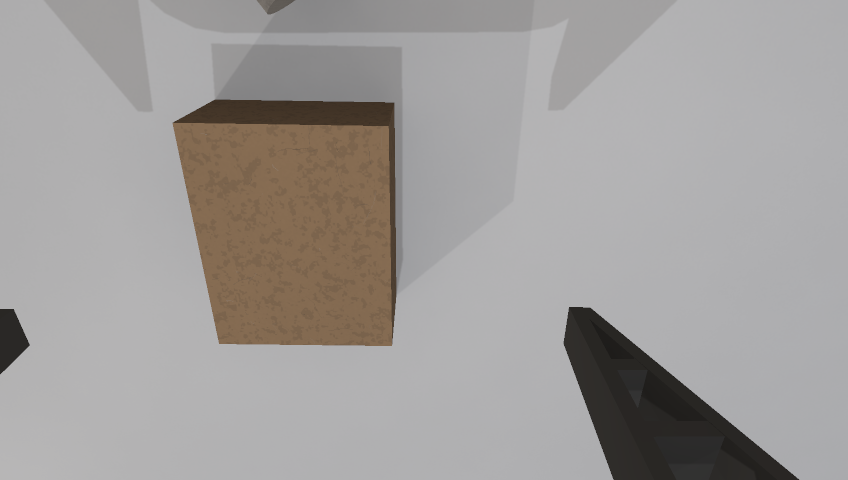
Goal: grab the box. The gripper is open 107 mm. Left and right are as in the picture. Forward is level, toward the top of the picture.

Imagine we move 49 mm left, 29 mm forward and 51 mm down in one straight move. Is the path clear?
No.

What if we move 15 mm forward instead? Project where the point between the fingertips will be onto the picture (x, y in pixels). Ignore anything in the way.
(284, 258)

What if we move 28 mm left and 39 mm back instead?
(194, 463)

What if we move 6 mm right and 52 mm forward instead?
(296, 46)

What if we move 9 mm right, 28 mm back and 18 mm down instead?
(358, 373)

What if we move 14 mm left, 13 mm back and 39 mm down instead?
(282, 279)

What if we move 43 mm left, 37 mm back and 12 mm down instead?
(149, 418)

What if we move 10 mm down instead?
(305, 297)
